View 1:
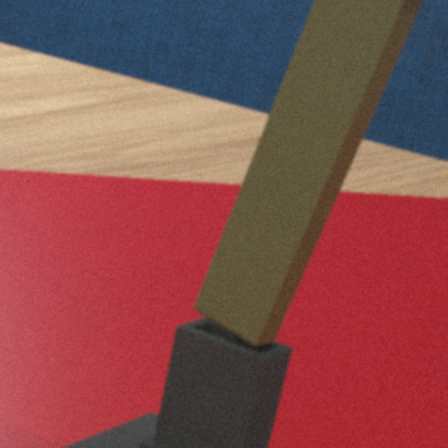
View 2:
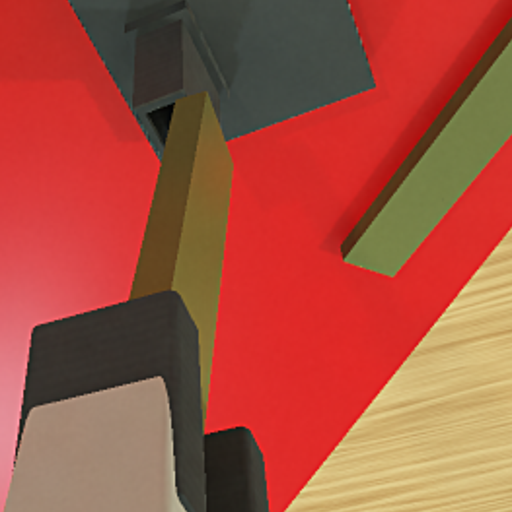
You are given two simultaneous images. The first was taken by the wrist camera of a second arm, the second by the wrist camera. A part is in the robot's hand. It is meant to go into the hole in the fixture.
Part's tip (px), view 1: (232, 327)
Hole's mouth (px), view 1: (234, 335)
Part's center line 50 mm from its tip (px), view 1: (327, 98)
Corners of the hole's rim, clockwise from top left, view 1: (191, 326), (209, 320), (278, 345), (260, 352)
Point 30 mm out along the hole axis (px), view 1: (264, 201)
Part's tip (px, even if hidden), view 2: (205, 130)
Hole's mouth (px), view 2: (179, 140)
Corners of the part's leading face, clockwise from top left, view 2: (181, 100), (204, 93), (228, 160), (206, 165)
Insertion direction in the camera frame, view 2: [0.00, -0.69, 0.72]
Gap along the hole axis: 4.6 mm
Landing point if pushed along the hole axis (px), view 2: (205, 117)
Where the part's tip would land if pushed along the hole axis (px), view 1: (227, 347)
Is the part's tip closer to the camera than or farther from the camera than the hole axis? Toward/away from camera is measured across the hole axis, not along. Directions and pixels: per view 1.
Closer
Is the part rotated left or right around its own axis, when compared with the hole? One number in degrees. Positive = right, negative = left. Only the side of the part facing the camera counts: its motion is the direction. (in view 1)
-4
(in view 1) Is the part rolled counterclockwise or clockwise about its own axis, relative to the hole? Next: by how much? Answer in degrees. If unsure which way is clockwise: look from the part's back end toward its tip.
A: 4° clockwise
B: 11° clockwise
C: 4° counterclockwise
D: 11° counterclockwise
A
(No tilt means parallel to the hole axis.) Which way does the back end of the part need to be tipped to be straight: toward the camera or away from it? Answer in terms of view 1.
The back end needs to be tipped away from the camera.
